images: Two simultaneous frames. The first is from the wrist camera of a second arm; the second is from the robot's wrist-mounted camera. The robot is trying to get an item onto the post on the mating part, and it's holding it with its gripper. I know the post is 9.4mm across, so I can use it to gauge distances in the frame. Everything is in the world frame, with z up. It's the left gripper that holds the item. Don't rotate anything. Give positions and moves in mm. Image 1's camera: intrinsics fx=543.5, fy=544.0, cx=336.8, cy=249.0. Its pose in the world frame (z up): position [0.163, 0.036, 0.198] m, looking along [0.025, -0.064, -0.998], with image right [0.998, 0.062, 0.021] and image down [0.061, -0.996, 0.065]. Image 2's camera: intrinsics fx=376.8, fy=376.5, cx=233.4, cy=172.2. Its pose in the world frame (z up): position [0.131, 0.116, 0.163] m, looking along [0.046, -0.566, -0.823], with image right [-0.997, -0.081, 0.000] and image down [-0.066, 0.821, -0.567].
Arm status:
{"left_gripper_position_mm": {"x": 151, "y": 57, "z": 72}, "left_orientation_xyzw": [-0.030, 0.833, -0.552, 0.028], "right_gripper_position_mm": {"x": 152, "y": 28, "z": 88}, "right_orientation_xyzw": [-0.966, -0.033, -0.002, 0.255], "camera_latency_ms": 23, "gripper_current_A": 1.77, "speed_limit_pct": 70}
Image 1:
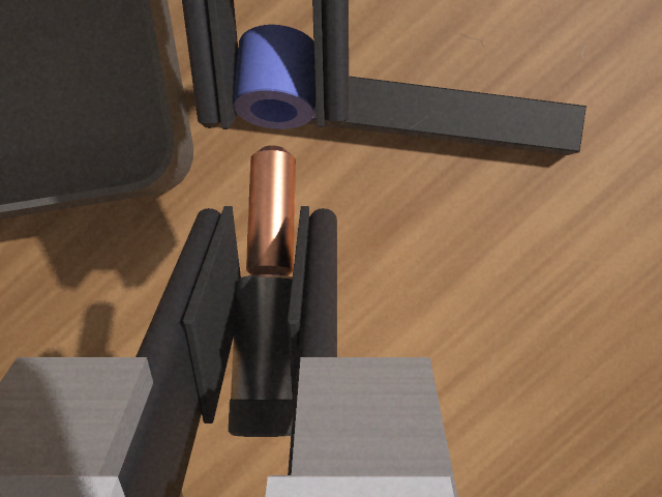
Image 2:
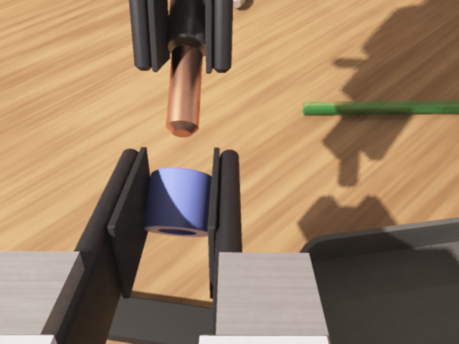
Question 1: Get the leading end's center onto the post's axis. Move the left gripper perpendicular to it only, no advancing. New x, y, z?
{"x": 152, "y": 58, "z": 76}
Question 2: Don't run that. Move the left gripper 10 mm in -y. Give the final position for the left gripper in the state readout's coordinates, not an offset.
{"x": 151, "y": 47, "z": 72}
